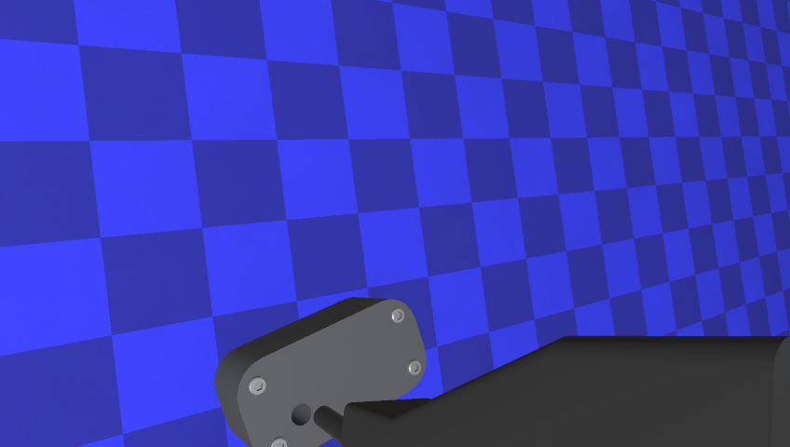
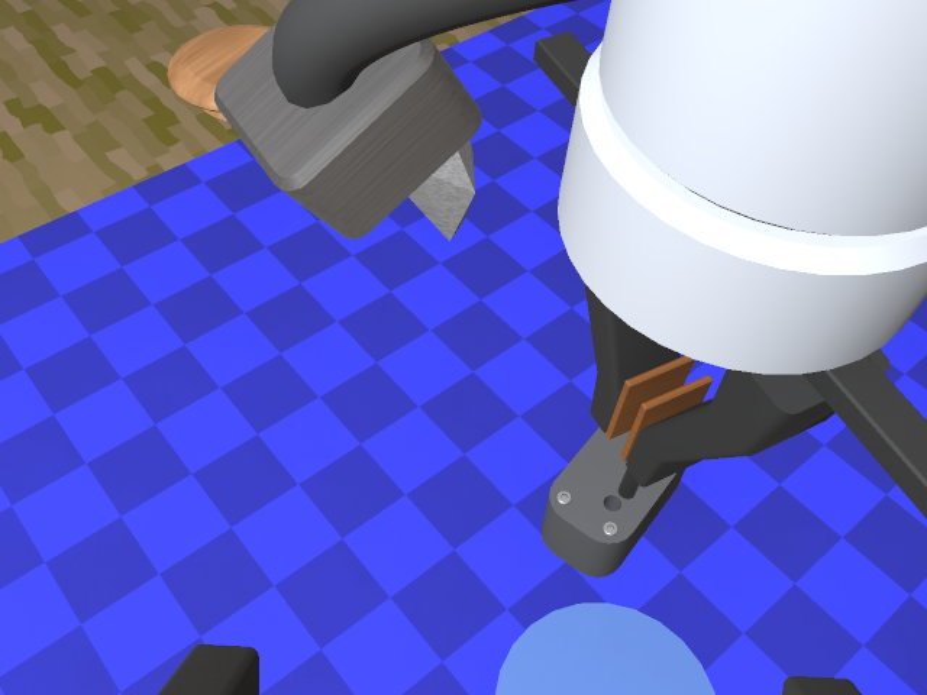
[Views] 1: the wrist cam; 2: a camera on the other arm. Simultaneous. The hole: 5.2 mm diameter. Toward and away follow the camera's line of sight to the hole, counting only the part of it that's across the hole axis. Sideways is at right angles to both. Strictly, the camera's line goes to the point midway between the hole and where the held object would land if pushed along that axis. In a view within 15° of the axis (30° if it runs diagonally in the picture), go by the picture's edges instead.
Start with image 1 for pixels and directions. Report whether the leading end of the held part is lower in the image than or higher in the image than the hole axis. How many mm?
2.1 mm higher

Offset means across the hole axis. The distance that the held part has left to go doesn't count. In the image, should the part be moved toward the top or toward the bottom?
Bottom
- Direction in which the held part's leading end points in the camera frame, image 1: [-0.52, 0.03, 0.85]
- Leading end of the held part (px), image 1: (323, 416)
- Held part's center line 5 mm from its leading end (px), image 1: (331, 422)
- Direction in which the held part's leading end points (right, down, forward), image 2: [-0.06, 0.58, 0.81]

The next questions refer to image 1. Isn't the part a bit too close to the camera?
No
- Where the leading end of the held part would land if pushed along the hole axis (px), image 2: (624, 497)
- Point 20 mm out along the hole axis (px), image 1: (337, 434)
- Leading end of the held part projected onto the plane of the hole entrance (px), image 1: (317, 413)
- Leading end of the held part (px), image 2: (626, 491)
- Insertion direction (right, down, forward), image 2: [-0.04, 0.63, 0.78]
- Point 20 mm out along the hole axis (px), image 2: (624, 466)
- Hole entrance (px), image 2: (612, 503)
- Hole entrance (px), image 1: (301, 414)

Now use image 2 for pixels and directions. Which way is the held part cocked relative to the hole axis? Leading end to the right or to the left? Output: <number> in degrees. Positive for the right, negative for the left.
-2

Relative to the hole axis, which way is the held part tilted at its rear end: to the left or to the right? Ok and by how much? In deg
2 degrees right
